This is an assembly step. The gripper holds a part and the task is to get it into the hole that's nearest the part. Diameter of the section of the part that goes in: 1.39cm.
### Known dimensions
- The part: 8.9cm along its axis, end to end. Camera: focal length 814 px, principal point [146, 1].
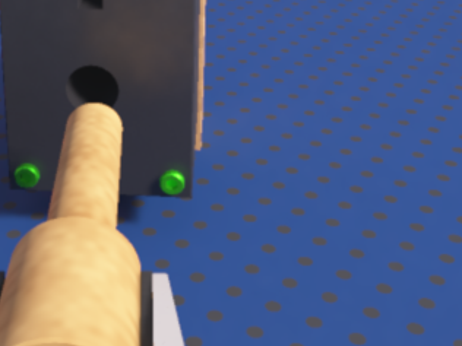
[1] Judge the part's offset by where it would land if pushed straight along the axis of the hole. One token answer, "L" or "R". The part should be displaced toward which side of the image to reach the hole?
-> L
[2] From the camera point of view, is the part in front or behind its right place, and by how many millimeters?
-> Behind, 2 mm
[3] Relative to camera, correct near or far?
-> Near
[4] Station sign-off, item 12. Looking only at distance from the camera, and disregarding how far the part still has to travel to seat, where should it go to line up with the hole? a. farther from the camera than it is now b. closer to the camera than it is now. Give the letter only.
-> b
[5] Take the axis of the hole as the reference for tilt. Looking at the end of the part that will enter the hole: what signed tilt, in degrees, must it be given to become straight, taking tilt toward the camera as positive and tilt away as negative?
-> 2°
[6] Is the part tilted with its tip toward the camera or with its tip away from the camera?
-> It's tilted 2° with its tip away from the camera.
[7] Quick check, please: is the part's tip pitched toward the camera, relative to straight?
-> No
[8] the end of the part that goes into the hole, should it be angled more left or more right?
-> right
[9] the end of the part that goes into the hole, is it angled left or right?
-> left
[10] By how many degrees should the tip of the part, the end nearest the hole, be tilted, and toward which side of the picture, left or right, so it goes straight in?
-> 5° to the right
